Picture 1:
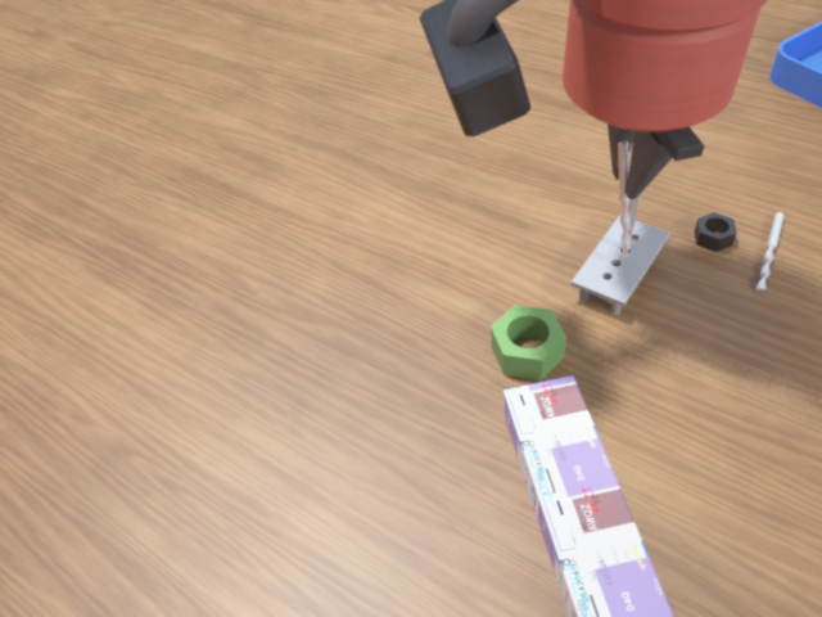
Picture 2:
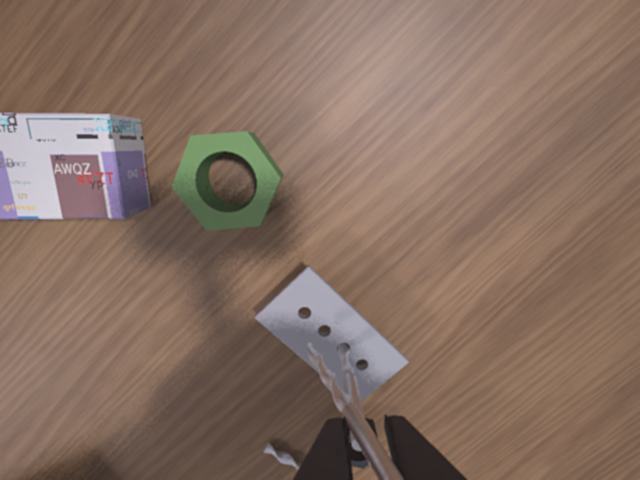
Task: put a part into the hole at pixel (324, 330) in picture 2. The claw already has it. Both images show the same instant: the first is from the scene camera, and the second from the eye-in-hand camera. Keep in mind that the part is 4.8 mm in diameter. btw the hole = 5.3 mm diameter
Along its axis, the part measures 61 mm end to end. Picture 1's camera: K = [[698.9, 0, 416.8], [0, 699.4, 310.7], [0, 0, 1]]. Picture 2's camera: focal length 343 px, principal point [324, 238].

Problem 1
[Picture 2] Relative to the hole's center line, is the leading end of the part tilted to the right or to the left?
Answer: Left

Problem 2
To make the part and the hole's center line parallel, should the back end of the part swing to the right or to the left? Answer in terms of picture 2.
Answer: Left

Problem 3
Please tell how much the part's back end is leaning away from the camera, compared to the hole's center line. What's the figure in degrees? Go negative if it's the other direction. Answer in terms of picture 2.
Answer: 0
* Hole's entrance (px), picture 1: [616, 262]
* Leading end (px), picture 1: [625, 257]
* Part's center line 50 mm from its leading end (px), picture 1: [623, 165]
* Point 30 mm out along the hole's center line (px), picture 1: [623, 220]
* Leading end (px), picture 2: [310, 347]
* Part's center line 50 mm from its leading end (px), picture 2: [377, 456]
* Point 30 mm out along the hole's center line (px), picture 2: [329, 381]
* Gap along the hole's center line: 8.9 mm
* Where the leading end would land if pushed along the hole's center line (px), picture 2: [310, 334]
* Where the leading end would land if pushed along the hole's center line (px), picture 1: [623, 269]

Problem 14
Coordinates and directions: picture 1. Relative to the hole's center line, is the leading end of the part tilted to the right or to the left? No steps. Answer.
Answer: Right
